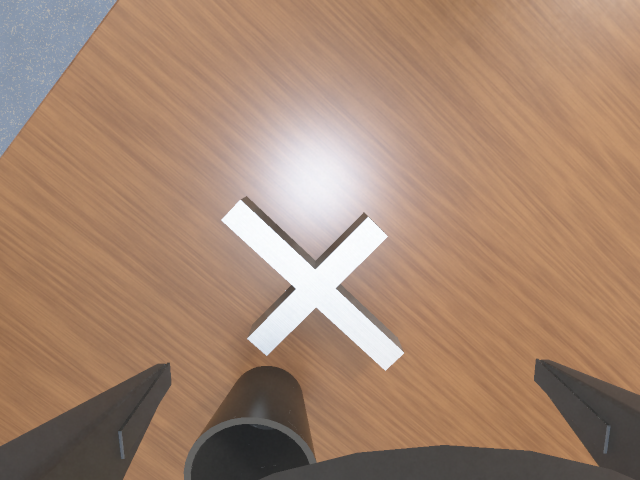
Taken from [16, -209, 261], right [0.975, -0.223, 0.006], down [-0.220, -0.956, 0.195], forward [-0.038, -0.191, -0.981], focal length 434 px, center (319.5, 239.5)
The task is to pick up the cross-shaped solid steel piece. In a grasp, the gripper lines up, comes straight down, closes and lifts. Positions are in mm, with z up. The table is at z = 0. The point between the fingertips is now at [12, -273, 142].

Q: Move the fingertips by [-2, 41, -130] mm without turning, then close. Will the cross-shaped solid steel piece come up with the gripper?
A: No

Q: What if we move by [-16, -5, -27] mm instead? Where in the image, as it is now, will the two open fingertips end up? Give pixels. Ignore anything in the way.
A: [156, 357] and [454, 354]

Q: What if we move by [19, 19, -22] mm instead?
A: [229, 277] and [551, 274]
